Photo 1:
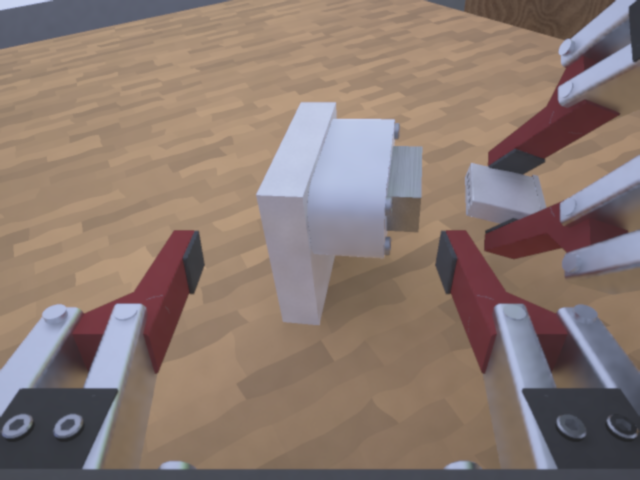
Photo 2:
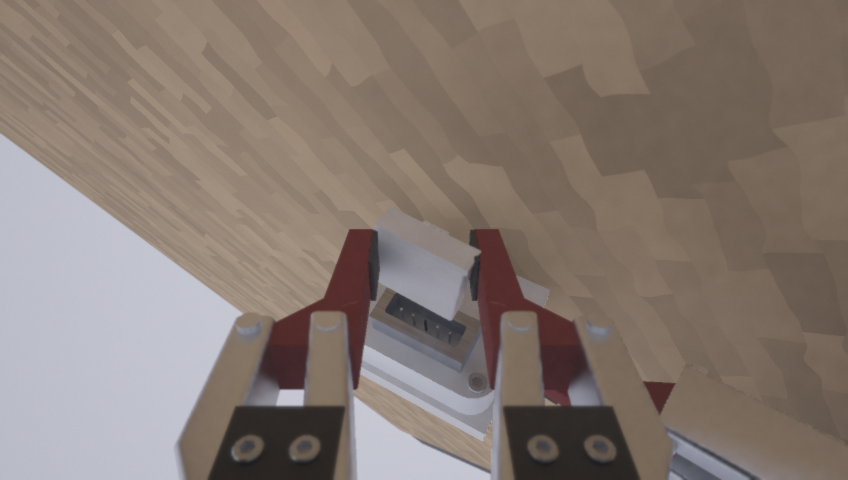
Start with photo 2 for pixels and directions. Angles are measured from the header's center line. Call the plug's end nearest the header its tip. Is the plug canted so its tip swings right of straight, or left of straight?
Left
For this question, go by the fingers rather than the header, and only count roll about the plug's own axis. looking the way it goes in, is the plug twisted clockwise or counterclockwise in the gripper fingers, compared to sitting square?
clockwise
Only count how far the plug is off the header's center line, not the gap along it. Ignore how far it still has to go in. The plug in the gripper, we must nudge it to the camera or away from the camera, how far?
To the camera, 1.6 mm.
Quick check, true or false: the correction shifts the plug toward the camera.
True
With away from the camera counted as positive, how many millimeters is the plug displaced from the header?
1.6 mm
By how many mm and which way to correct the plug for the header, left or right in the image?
1.0 mm right
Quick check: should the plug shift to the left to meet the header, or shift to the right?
It should shift to the right.
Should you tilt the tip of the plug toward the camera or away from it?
away
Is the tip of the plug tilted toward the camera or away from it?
toward
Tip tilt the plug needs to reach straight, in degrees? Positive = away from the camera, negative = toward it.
+8.1°
